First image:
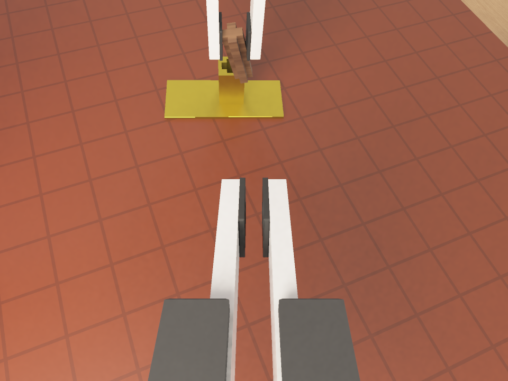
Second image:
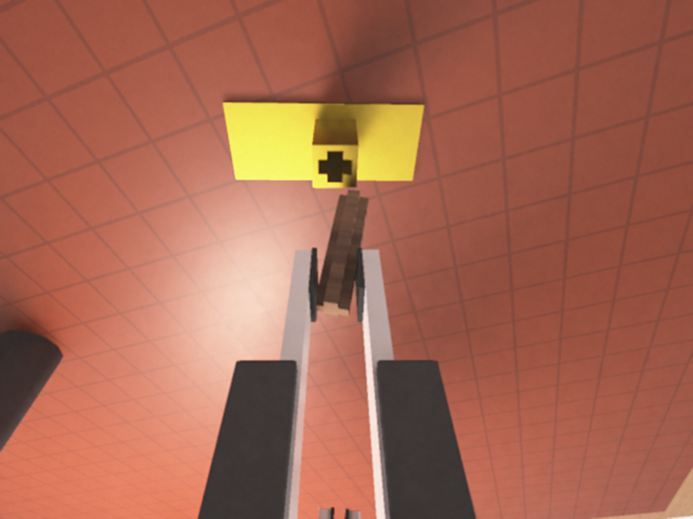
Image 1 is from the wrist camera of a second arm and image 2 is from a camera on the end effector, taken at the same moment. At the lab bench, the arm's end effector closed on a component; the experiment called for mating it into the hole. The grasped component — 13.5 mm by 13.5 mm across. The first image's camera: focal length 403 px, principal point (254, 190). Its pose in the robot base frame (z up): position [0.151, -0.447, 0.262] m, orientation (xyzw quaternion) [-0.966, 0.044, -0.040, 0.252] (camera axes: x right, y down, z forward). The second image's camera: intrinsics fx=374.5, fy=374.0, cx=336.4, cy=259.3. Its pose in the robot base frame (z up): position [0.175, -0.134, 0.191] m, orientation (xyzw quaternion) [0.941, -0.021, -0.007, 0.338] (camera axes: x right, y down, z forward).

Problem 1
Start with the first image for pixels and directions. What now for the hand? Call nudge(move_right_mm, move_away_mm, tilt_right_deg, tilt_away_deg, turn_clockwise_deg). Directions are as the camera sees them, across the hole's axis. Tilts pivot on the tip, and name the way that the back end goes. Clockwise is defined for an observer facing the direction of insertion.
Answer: nudge(-9.6, 13.6, 9, 19, 1)
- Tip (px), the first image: (243, 74)
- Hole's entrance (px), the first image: (231, 65)
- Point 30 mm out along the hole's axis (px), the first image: (231, 33)
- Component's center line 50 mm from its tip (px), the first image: (233, 38)
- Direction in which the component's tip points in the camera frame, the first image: [0.11, 0.18, 0.98]
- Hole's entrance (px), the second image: (335, 167)
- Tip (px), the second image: (354, 200)
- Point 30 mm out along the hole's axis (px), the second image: (334, 201)
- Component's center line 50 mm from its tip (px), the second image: (334, 295)
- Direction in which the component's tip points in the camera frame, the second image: [0.18, -0.84, 0.52]
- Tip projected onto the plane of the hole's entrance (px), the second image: (353, 195)
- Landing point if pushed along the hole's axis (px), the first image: (243, 79)
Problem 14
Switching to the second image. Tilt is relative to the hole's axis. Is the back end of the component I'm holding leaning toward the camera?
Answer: No.
